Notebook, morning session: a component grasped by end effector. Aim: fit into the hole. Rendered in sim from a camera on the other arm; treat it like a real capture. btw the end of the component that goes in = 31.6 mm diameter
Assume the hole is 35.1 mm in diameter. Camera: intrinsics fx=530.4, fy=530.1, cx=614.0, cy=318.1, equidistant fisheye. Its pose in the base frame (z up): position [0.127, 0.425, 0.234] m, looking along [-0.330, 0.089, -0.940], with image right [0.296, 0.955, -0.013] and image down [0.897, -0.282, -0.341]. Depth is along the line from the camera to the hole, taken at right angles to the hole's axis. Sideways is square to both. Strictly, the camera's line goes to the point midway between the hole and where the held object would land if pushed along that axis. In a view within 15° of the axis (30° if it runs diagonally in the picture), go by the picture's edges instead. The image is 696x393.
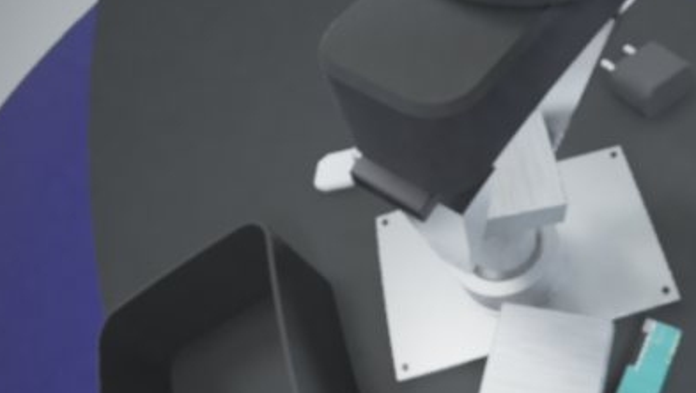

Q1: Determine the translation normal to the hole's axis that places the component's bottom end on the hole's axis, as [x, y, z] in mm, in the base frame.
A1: [-0.1, -0.1, 0.0]
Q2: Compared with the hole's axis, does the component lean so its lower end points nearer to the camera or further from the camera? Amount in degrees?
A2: Further, 7°
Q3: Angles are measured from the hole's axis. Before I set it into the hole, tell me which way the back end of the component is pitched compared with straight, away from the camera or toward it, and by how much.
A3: Toward the camera by 7°
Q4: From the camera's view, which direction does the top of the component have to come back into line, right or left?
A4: Left
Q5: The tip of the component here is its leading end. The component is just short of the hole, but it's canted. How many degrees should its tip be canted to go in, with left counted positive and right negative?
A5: -8°
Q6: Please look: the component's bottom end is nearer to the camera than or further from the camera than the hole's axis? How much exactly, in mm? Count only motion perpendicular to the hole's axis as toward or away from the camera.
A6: Nearer, 0.1 mm
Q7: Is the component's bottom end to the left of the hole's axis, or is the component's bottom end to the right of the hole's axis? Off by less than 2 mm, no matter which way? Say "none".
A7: none
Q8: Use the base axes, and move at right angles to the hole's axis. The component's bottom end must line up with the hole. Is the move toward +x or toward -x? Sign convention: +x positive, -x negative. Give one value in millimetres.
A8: -0.1
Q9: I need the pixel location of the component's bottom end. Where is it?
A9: x=500, y=238
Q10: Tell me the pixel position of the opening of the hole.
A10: x=501, y=242
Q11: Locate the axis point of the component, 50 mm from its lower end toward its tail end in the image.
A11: x=497, y=178
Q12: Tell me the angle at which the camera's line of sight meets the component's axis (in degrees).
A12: 26°
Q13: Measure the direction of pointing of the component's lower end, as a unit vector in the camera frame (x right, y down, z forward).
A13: [-0.17, 0.29, 0.94]
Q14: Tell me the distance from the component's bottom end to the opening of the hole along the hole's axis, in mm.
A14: 4.1 mm
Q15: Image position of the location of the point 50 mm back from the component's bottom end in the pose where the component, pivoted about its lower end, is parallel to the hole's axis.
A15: x=472, y=173
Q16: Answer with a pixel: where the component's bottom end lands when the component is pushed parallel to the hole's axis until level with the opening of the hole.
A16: x=502, y=242
